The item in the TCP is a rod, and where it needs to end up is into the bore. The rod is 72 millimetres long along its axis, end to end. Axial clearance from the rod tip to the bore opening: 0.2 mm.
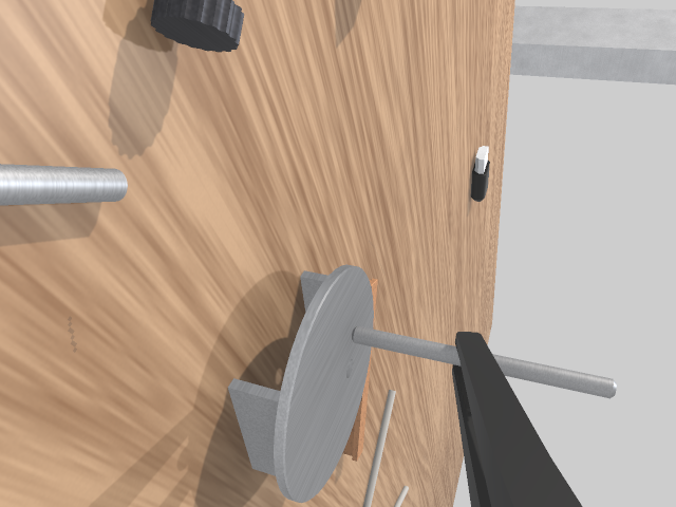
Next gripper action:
Shift the rod 10 mm down in the image and 5 mm away from the camera. Then push it straight in.
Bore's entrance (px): (349, 368)
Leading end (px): (353, 333)
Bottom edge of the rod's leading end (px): (352, 339)
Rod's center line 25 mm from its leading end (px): (436, 351)
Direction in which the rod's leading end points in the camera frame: [-0.93, -0.16, 0.32]
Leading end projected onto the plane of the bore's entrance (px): (352, 333)
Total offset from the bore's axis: 11 mm
